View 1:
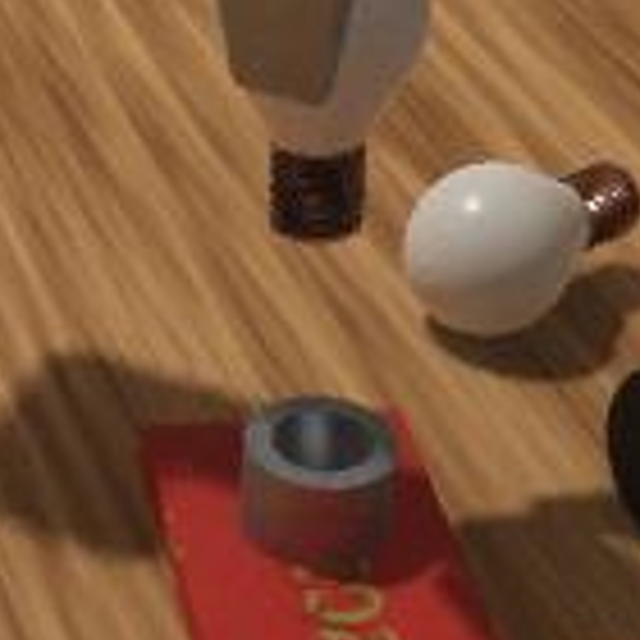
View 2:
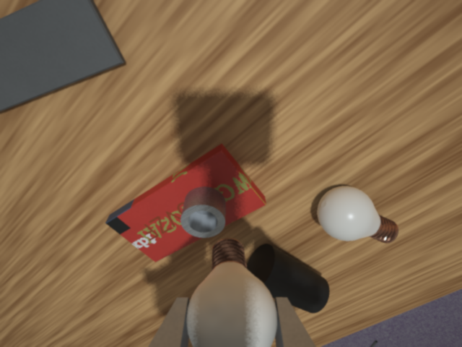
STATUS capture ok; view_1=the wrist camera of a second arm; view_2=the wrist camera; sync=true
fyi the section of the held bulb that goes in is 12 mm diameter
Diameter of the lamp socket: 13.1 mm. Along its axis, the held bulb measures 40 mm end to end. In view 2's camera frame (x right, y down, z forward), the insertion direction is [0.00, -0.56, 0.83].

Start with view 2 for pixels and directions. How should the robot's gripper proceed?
Swing the held bulb's tail end 2.5 degrees left and 6.2 degrees to the far side, pivoting on its leading end. Move the held bulb 0.0108 m left and 0.0089 m to the far side. Then push it straight in.

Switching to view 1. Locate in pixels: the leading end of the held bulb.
(316, 224)

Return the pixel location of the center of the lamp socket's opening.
(322, 440)

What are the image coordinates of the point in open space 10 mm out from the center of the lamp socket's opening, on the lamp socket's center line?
(331, 375)

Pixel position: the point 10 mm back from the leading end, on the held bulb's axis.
(318, 149)

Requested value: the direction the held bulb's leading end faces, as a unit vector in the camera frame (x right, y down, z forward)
[0.05, 0.79, 0.61]

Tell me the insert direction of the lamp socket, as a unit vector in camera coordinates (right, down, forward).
[-0.02, 0.73, 0.68]

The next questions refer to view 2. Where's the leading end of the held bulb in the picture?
(228, 249)

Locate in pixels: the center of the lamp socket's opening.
(202, 221)

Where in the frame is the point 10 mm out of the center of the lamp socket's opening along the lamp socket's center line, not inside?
(200, 238)

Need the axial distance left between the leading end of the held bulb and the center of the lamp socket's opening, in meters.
0.0230 m

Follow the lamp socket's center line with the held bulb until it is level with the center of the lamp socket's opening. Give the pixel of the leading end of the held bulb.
(228, 208)

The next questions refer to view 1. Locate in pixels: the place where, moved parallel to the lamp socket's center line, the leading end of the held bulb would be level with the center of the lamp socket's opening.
(298, 377)

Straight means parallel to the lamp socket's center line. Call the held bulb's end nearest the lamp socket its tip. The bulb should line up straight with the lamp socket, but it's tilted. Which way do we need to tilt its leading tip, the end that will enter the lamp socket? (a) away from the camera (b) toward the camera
a
